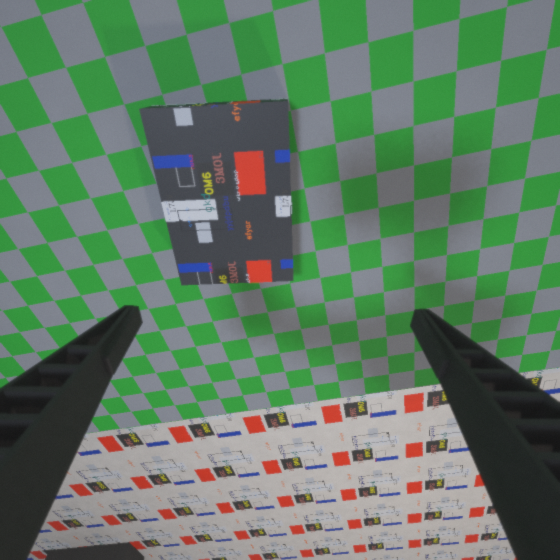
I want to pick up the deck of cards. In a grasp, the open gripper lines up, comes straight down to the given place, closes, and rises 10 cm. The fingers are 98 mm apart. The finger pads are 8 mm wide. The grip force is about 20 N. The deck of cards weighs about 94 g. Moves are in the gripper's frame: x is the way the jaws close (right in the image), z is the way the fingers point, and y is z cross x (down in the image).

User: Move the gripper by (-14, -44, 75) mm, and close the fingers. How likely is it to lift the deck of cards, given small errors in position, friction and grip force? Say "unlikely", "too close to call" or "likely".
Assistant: too close to call

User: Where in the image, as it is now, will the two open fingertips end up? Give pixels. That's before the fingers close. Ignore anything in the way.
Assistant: (148, 146) and (350, 149)

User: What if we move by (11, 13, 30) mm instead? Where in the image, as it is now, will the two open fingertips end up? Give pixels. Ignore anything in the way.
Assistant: (193, 297) and (405, 299)

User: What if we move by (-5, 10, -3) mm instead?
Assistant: (130, 341) and (395, 344)
